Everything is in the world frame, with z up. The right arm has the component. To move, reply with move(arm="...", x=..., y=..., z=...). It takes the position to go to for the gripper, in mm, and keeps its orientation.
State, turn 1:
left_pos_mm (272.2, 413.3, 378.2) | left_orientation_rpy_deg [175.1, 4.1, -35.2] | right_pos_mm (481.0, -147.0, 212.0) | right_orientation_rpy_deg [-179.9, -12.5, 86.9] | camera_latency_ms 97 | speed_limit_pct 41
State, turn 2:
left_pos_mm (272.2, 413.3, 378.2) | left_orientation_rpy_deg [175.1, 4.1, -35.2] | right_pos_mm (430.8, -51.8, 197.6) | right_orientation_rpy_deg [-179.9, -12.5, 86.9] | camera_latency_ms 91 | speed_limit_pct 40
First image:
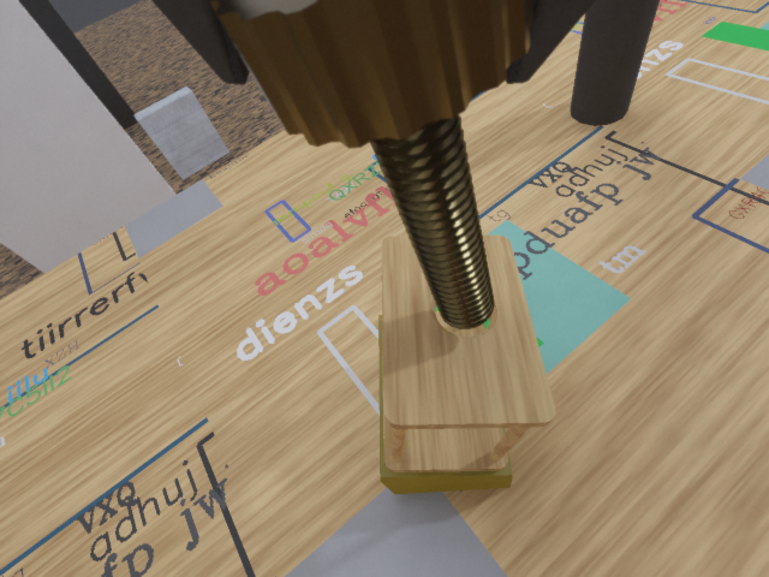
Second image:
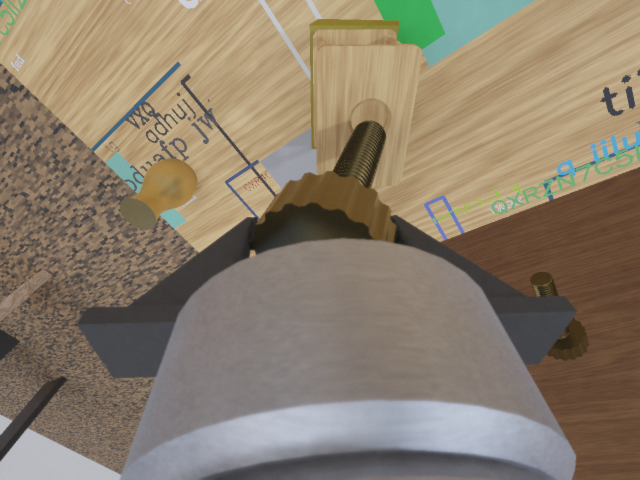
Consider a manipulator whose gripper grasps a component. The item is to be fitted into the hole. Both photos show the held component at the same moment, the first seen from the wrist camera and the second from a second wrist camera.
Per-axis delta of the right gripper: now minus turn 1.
(-50.2, 95.2, -14.4)

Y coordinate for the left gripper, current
413.3
